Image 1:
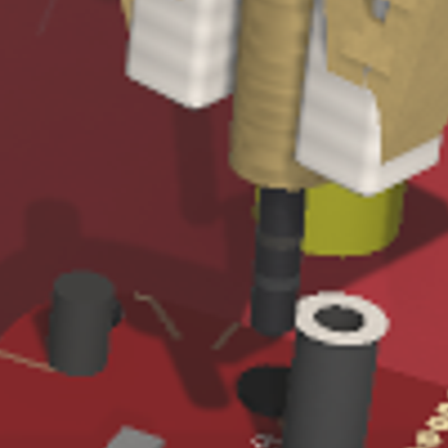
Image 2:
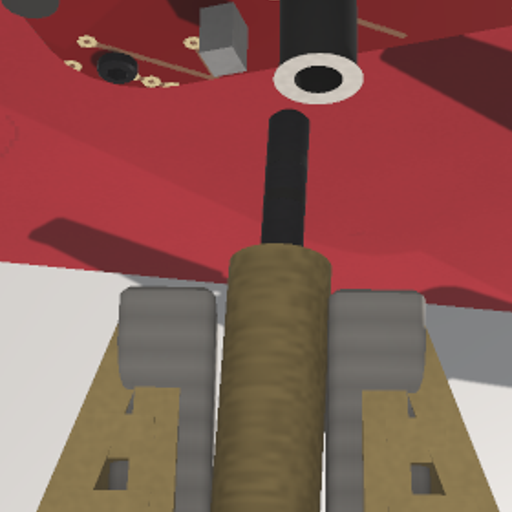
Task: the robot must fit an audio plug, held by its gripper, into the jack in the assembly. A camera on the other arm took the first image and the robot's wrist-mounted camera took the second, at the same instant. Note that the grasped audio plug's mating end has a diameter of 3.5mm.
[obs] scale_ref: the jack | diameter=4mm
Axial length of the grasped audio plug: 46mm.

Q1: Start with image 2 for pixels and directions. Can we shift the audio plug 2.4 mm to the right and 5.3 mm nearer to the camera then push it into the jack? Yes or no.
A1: No. Tilt the audio plug's rear end 3 deg to the right, pivoting on its leading end. Then make that move, and push it straight in.

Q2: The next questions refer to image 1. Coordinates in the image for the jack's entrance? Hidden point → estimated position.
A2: (339, 319)

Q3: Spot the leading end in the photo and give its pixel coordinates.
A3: (272, 329)

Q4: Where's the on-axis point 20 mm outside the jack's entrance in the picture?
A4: (370, 86)

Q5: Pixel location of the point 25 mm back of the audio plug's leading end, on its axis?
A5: (296, 27)

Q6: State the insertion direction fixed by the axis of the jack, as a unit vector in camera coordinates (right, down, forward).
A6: [-0.10, 0.90, 0.43]

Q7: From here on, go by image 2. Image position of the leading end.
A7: (289, 116)

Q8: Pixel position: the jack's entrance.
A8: (318, 79)

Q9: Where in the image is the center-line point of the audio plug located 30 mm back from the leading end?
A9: (268, 455)

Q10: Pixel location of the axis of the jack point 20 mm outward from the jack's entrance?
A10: (318, 306)

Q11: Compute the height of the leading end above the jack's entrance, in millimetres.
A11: 0.2 mm

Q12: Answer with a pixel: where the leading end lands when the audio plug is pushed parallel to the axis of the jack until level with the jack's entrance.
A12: (289, 114)

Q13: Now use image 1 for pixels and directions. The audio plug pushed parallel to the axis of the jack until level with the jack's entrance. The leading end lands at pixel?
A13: (271, 331)

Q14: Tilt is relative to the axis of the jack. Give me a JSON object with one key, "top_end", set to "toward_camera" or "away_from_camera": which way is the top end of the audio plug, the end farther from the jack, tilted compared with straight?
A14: {"top_end": "away_from_camera"}
